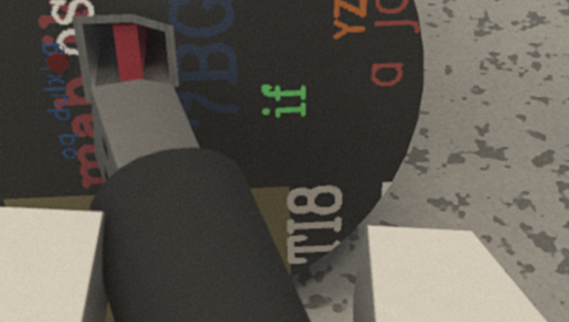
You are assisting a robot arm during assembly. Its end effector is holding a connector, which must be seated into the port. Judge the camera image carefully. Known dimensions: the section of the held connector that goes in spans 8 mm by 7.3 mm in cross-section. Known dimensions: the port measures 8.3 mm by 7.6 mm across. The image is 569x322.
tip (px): (132, 113)
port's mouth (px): (127, 58)
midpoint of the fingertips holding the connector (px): (233, 254)
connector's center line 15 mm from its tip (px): (176, 231)
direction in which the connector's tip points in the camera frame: [-0.32, -0.64, 0.69]
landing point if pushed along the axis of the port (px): (136, 64)
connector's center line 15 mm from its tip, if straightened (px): (121, 231)

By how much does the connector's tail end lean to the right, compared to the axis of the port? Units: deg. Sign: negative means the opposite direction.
+17

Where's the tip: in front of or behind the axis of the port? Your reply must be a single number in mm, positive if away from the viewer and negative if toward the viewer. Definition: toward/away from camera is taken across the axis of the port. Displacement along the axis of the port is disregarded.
+1

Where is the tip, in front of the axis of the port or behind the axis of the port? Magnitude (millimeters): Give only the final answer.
1 mm behind

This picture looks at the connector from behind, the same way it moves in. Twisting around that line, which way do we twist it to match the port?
Counterclockwise.

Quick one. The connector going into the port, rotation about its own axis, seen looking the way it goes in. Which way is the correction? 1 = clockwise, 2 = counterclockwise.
2

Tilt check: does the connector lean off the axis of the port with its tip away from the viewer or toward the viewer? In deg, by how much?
1° toward
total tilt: 17°
